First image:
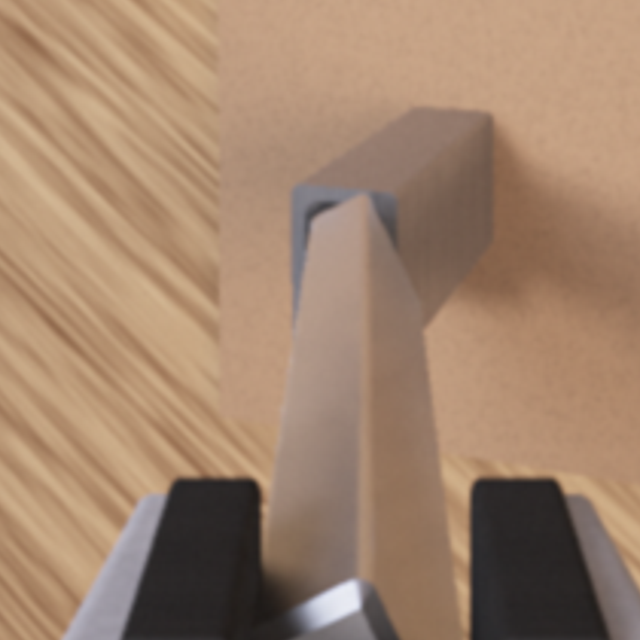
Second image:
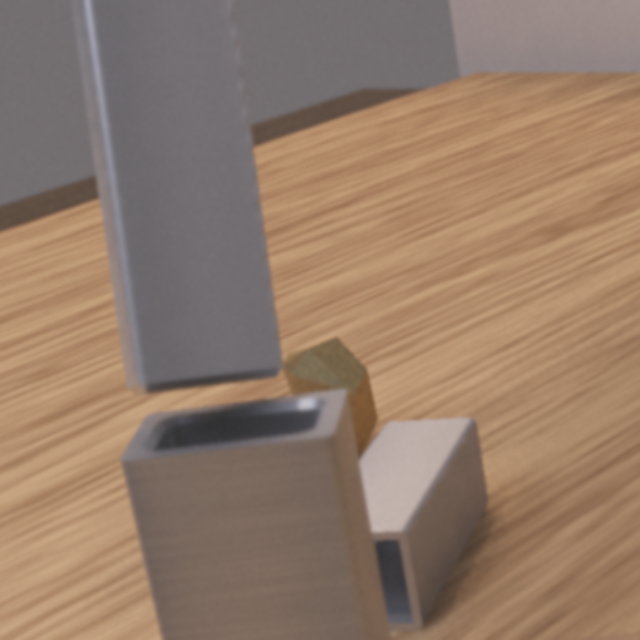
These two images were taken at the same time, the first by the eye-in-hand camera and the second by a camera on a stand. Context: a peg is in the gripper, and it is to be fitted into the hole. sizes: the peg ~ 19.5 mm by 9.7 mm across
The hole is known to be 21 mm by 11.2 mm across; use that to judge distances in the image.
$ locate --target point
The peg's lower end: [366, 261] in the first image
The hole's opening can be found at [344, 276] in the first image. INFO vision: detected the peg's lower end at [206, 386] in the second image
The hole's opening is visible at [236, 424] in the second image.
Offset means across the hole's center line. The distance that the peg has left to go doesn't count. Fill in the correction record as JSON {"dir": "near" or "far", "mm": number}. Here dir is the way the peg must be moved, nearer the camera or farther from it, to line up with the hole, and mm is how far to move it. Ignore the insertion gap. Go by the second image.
{"dir": "near", "mm": 5.8}
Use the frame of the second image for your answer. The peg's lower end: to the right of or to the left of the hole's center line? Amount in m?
0.0028 m left
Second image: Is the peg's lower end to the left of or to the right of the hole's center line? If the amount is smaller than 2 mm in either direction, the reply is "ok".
left
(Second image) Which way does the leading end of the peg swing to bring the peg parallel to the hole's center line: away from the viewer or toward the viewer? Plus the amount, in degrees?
19 degrees away
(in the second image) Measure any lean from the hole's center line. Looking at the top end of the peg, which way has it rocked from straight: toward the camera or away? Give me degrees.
Away from the camera, 19°
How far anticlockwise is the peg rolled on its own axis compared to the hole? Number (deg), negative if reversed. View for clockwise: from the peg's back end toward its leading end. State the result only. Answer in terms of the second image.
+26
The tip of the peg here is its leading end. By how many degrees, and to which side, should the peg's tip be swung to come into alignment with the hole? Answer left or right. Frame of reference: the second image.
4 degrees, right
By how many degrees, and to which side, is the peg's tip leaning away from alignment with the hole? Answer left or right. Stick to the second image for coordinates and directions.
4 degrees, left
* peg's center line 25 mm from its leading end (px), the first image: [366, 322]
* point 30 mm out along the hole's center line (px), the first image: [265, 349]
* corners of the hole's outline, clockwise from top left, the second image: [165, 418], [321, 399], [310, 429], [148, 449]
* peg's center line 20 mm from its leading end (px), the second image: [185, 235]
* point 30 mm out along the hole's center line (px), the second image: [190, 198]
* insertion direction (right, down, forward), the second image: [0.13, 0.93, 0.35]
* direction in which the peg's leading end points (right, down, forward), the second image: [0.14, 0.99, 0.02]
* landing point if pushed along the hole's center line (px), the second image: [212, 414]
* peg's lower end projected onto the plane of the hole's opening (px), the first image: [374, 253]
